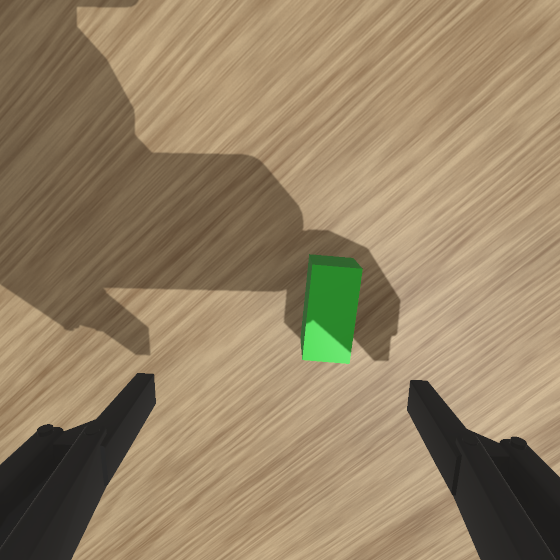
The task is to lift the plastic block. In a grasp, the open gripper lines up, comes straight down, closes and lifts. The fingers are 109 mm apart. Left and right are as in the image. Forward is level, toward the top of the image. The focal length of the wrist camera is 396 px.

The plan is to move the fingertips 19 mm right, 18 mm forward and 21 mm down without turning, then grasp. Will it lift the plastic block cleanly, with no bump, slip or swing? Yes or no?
Yes

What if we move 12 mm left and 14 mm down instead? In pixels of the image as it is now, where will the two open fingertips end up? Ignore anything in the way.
(138, 373) and (372, 379)

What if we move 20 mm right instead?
(200, 389) and (454, 395)

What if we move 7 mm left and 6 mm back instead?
(139, 402) and (390, 408)
